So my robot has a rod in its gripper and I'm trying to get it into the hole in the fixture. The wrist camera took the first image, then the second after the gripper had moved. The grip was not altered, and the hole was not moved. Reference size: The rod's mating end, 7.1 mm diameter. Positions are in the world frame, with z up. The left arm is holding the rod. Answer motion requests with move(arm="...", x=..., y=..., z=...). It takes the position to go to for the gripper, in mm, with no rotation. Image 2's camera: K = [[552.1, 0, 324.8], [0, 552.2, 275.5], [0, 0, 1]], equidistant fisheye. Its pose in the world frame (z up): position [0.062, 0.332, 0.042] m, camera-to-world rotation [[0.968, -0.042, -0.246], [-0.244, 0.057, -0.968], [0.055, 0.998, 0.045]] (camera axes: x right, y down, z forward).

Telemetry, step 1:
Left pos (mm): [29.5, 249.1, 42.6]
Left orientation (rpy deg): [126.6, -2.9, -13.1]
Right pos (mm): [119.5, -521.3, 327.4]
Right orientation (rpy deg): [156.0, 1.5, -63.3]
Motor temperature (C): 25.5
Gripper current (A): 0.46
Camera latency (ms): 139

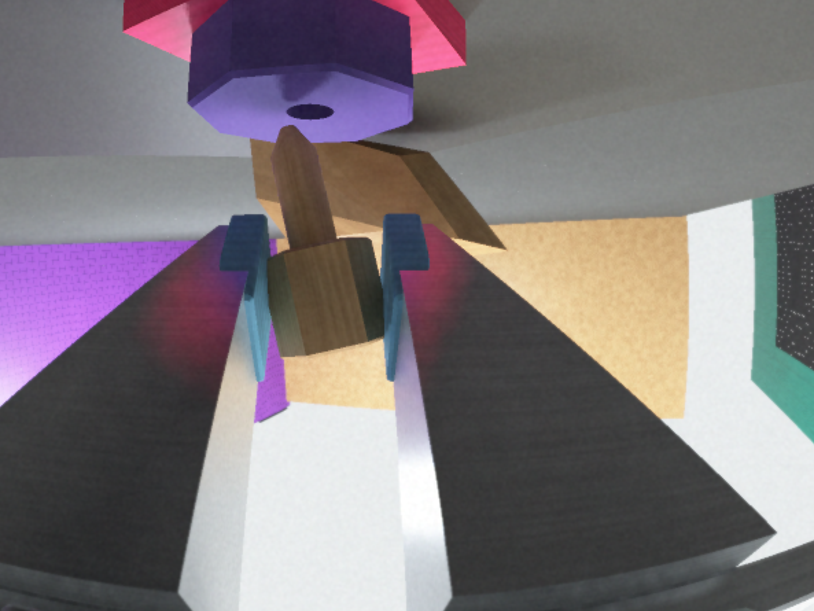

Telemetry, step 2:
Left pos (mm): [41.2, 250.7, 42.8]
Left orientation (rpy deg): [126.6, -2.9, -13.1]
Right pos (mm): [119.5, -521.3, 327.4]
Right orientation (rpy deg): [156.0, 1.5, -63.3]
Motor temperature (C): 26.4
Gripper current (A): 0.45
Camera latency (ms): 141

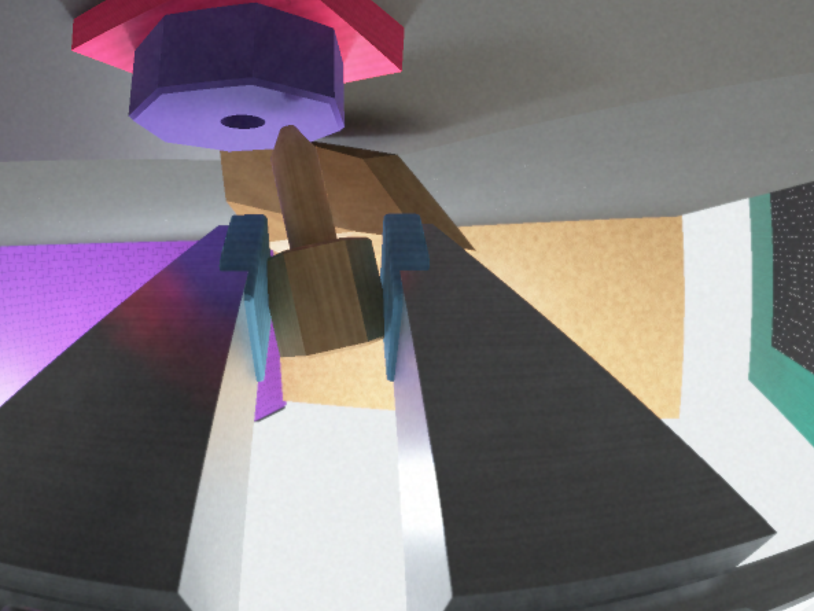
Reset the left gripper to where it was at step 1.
move(arm="left", x=29.5, y=249.1, z=42.6)
